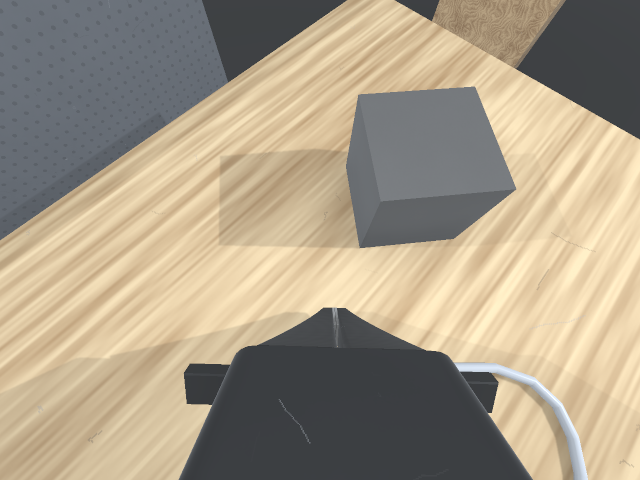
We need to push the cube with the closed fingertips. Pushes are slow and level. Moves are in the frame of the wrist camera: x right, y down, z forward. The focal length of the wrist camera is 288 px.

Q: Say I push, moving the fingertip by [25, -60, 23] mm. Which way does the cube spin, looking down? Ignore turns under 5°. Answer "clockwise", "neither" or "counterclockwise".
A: clockwise

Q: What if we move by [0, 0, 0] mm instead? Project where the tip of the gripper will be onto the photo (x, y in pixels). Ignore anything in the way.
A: [334, 317]
